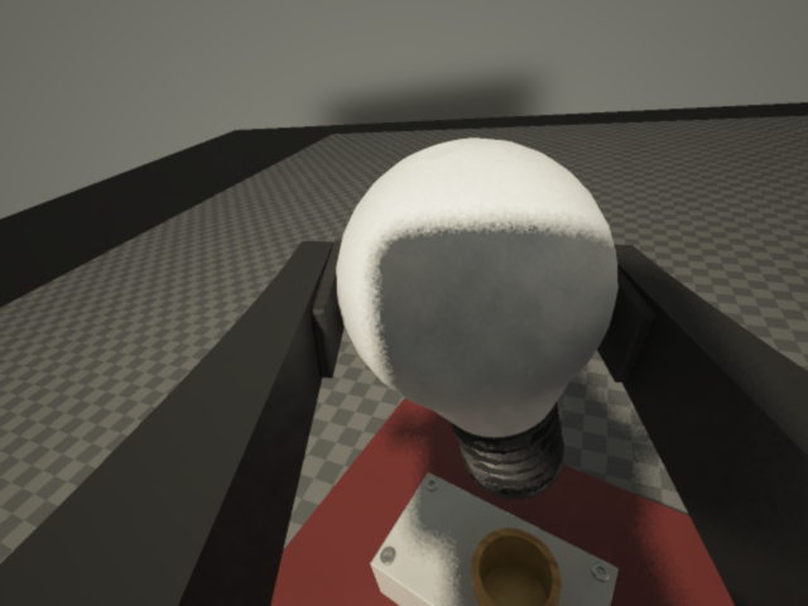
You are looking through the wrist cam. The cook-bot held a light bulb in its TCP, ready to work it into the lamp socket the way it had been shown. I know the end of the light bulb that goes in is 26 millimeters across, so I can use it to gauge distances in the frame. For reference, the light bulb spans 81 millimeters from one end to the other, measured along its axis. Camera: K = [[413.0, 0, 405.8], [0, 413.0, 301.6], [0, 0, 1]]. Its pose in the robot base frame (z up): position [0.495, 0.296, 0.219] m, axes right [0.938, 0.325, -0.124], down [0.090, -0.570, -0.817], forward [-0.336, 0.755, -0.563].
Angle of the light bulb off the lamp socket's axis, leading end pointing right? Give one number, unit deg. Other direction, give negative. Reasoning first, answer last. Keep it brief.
Leading end at [513, 455]
50 mm back along its center line: [476, 306]
If it were straight, that would be at [519, 299]
The difference has a component of 42.0 px left
At about 5.21 px/mm, that's 42.0 / 5.21 = 8.1 mm
Its upper end leans asin(8.1 / 50) = 9° that way, so its leading end points right
Answer: 9

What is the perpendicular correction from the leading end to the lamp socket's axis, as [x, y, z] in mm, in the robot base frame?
[1.7, 4.6, 0.0]

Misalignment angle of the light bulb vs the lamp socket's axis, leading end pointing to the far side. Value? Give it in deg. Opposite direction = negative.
2

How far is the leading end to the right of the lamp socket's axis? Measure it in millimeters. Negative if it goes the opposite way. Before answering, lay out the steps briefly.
Leading end at [513, 455], lamp socket at [515, 572]
Gap along the axis ≈ 78.4 mm
Pushed straight in, it lands at [508, 584]
Its miss has a component of 6.0 px left
Scale that way ≈ 2.82 px/mm
Offset = 6.0 / 2.82 = 2.1 mm
Answer: -2.1

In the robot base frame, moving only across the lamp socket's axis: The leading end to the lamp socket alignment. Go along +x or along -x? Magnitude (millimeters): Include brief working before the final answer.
Move right ≈ 2.1 mm, along [1.00, 0.08, 0.00]
Move to the far side ≈ 4.5 mm, along [-0.08, 1.00, 0.00]
x: 2.1 × 1.0 + 4.5 × -0.08 = 1.7 mm
Answer: 1.7 mm +x

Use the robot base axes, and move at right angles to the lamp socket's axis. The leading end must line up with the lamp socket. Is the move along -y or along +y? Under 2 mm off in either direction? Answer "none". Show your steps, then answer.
Move right ≈ 2.1 mm, along [1.00, 0.08, 0.00]
Move to the far side ≈ 4.5 mm, along [-0.08, 1.00, 0.00]
y: 2.1 × 0.08 + 4.5 × 1.0 = 4.7 mm
Answer: +y

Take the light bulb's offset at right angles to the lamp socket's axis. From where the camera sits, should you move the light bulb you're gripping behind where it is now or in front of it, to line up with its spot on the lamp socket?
Behind

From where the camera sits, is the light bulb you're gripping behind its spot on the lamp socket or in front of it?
In front

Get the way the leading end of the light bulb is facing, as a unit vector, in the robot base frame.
[0.16, 0.06, -0.99]

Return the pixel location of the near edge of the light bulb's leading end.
[511, 498]

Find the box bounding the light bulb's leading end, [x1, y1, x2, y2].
[469, 418, 560, 498]

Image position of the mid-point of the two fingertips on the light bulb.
[462, 272]

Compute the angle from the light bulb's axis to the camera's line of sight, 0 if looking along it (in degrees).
34

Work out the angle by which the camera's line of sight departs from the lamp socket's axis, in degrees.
23

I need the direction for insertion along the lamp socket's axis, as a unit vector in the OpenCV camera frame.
[0.12, 0.82, 0.56]

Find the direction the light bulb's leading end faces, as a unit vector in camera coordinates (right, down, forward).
[0.29, 0.79, 0.54]
